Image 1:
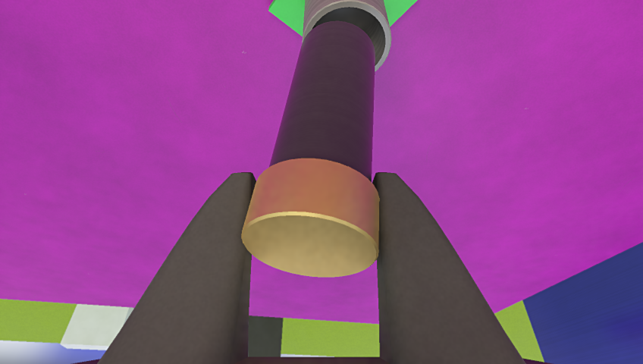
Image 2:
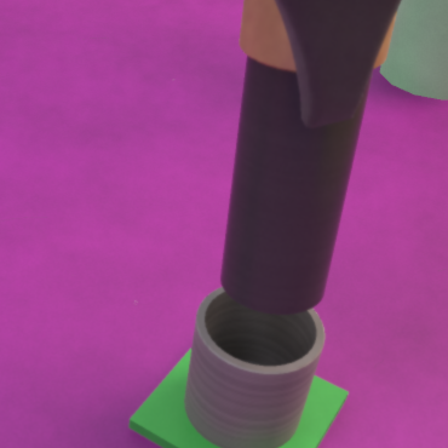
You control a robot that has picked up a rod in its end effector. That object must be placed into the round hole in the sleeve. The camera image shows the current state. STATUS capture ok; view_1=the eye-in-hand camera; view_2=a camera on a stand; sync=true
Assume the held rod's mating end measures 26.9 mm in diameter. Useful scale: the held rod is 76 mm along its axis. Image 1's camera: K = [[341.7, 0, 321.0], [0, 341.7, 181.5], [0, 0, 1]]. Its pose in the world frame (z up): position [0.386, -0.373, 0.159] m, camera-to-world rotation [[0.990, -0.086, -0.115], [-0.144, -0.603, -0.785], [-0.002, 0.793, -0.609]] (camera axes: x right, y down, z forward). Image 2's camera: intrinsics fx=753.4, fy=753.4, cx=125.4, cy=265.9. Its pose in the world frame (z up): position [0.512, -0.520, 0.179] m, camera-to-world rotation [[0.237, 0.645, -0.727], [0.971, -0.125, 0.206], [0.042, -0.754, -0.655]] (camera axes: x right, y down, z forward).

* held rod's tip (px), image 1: (337, 57)
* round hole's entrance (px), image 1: (346, 46)
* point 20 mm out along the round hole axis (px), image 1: (349, 77)
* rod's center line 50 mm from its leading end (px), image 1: (321, 163)
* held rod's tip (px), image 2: (272, 282)
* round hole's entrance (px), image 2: (260, 324)
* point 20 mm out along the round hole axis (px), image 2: (273, 267)
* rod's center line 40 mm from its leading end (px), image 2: (295, 141)
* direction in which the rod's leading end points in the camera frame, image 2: [-0.03, 0.82, 0.57]
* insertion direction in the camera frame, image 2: [-0.04, 0.75, 0.66]
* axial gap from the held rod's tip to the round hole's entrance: 1.12 cm
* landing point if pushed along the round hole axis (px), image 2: (265, 313)
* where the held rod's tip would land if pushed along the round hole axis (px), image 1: (336, 40)
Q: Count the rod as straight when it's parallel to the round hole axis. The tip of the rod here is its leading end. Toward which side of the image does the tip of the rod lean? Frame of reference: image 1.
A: Right
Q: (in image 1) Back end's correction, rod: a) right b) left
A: a
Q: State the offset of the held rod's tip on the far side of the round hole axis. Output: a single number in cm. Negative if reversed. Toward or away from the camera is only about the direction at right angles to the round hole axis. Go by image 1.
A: -0.26
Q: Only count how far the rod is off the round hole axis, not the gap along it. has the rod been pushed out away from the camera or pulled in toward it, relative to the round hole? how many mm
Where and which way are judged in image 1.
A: pulled in toward the camera, 2.6 mm
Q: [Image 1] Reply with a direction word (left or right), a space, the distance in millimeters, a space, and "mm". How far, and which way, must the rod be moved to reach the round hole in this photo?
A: right 3.6 mm
